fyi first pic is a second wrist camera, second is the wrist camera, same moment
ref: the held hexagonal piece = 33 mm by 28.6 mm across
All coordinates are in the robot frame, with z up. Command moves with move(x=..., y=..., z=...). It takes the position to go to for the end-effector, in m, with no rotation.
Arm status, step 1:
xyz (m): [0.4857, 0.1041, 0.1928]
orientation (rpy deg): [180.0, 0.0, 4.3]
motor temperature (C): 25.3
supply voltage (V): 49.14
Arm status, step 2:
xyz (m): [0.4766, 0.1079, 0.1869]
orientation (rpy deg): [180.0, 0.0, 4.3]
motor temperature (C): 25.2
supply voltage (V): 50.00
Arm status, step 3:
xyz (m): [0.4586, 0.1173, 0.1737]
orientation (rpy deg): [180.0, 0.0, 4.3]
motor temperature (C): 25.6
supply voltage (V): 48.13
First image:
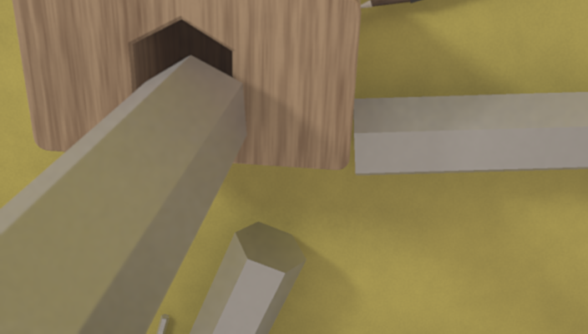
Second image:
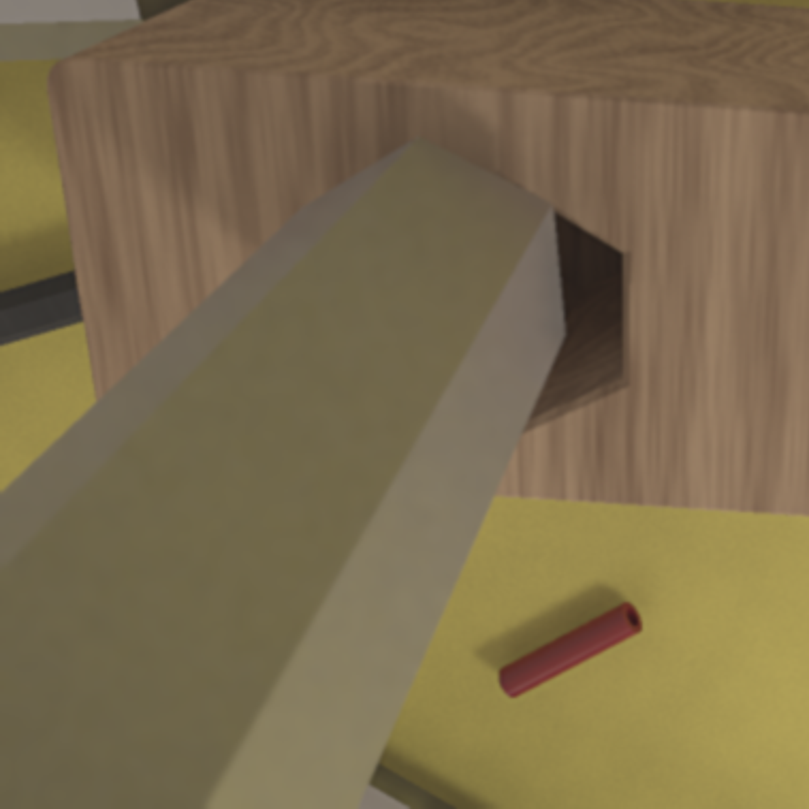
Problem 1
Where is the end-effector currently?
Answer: [0.4586, 0.1173, 0.1737]
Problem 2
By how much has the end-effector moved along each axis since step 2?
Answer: [-0.0180, 0.0094, -0.0132]
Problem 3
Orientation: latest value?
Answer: [180.0, 0.0, 4.3]
